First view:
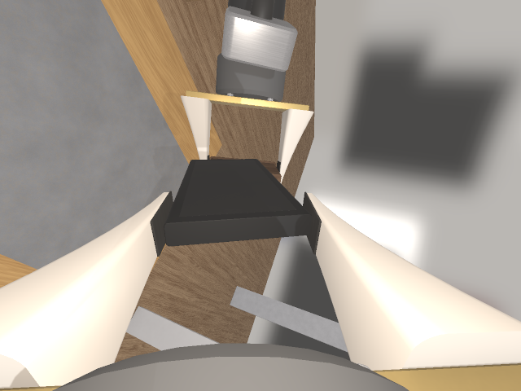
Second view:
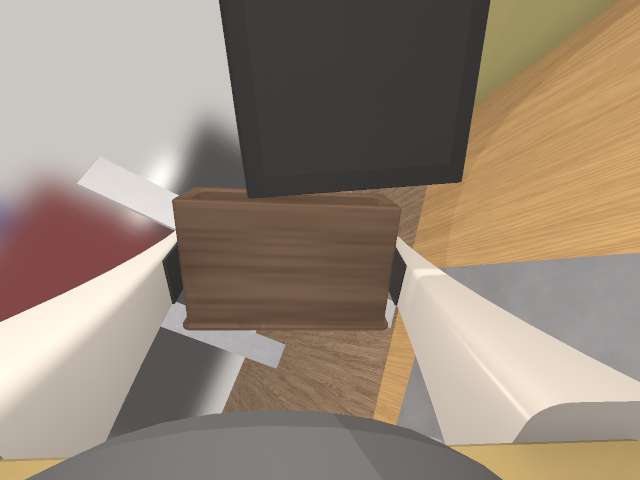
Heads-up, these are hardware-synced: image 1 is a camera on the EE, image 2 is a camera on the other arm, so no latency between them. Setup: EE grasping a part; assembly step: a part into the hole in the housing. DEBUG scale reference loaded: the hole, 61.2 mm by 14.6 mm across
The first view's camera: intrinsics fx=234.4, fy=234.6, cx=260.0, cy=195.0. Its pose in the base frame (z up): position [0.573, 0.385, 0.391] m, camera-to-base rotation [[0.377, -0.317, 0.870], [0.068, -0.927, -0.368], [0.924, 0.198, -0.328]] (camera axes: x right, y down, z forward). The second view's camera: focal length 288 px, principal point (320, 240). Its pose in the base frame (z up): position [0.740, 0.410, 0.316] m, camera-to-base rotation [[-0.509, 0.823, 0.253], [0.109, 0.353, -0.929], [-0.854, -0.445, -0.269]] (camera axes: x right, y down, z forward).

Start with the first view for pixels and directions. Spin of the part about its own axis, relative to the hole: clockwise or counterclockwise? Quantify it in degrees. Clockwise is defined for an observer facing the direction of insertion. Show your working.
Across its leading end, its midline runs from (190, 165) to (257, 164)
Matched to the hole, that would run from (190, 162) to (257, 166)
So it's rolled about 5° counterclockwise
Answer: 5 deg counterclockwise
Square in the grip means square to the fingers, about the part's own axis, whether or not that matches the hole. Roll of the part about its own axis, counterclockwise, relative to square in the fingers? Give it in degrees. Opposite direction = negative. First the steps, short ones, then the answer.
Across its leading end, its midline runs from (190, 165) to (257, 164)
Square in the fingers, that would run from (190, 165) to (257, 164)
So it's rolled about 0°
Answer: 0
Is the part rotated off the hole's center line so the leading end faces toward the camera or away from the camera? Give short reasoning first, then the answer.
Leading end at (225, 164)
50 mm back along its center line: (229, 181)
If it were straight, that would be at (221, 184)
The difference has a component of 3.2 px toward the camera
At about 1.46 px/mm, that's 3.2 / 1.46 = 2.2 mm
Its rear end leans asin(2.2 / 50) = 3° that way, so its leading end points away from the camera
Answer: away
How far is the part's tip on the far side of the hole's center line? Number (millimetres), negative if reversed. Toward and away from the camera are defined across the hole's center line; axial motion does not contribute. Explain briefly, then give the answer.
The first view: leading end at (225, 164), hole at (243, 183)
The second view: leading end at (355, 186), hole at (291, 196)
Let g be the gap along the axis, d the offset away from the first view's camera, and s the offset to the right in the first view
s ≈ -16.4 mm
In the first view it looks -16.7 mm out along the axis: 0.33 g + 0.94 d + 0.11 s = -16.7
In the second view it looks 3.3 mm out along the axis: 0.98 g + 0.21 d - 0.01 s = 3.3
Solving: g = 7.1 mm, d = -18.4 mm
Answer: -18.4
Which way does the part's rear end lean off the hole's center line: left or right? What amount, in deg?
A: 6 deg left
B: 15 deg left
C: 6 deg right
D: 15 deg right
C
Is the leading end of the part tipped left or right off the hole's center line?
left
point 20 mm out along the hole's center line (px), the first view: (244, 190)
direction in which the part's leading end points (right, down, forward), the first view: [-0.20, -0.33, 0.92]
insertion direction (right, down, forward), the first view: [-0.10, -0.37, 0.92]
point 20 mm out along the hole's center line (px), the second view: (292, 131)
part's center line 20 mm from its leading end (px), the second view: (356, 103)
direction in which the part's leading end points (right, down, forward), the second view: [0.04, 0.92, 0.40]
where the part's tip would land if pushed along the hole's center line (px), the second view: (353, 212)
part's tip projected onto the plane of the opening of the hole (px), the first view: (225, 162)
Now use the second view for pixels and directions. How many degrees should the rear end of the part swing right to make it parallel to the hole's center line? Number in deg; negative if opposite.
+5
